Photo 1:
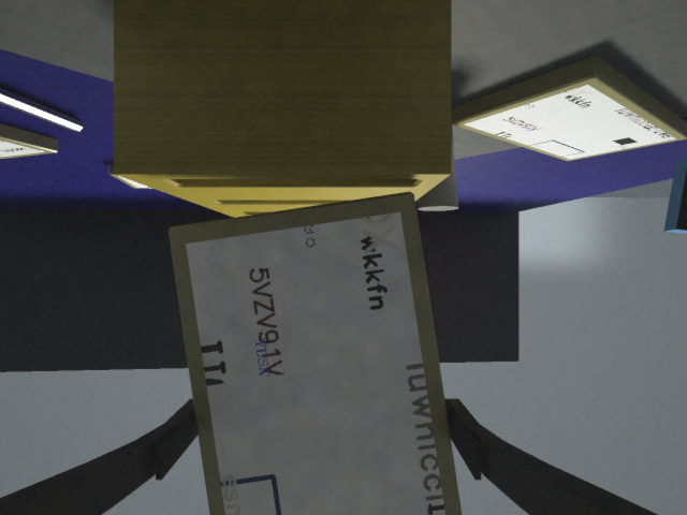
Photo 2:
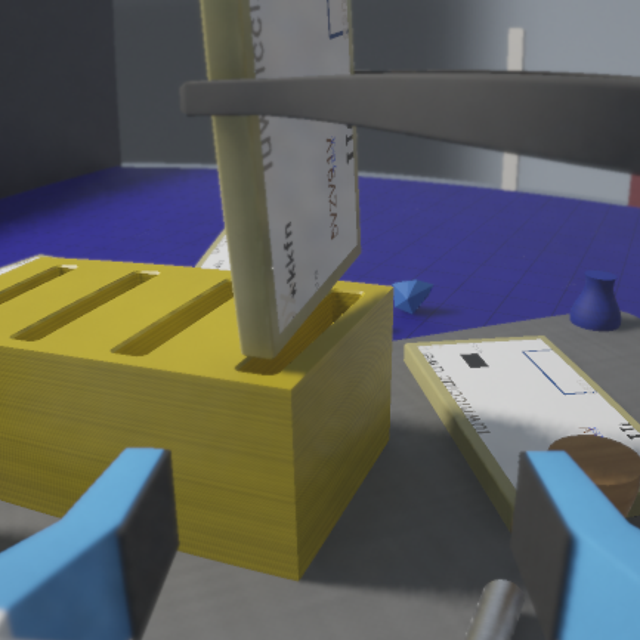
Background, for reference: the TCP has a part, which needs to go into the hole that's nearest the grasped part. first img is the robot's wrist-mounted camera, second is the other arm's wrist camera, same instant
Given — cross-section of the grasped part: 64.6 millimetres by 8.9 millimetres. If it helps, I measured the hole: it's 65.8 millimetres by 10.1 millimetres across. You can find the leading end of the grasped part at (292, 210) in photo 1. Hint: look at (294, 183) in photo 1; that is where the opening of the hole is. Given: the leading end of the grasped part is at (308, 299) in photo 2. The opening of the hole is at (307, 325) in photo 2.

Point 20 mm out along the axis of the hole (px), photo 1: (294, 258)
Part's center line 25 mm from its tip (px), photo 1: (306, 303)
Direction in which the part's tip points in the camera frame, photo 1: [-0.15, -0.99, 0.01]
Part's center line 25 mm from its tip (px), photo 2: (301, 210)
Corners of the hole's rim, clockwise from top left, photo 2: (234, 369), (333, 288), (364, 292), (273, 375)
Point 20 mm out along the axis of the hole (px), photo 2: (306, 253)
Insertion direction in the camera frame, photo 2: [0.00, 0.89, 0.47]
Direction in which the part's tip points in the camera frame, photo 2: [0.04, 0.81, 0.58]
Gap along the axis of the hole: 7.3 mm
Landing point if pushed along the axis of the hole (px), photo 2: (308, 324)
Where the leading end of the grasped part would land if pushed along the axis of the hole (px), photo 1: (292, 183)
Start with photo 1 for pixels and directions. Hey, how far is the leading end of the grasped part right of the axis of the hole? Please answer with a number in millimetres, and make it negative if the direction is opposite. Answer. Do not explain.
-0.6
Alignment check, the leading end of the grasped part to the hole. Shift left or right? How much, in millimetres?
0.6 mm right
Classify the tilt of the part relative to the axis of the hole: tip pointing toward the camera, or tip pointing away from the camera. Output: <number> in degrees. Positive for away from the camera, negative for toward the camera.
1
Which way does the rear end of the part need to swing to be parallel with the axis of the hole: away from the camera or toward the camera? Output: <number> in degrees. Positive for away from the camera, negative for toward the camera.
1
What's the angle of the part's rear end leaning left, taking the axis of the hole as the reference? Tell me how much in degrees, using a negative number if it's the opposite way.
-8
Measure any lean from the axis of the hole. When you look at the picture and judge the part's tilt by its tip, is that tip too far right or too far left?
The tip is too far left.
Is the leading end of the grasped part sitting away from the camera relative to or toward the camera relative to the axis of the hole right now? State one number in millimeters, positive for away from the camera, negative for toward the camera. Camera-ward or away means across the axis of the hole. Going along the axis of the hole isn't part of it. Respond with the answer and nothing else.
0.0
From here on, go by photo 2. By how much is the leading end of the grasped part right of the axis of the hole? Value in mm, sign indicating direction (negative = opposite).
0.3
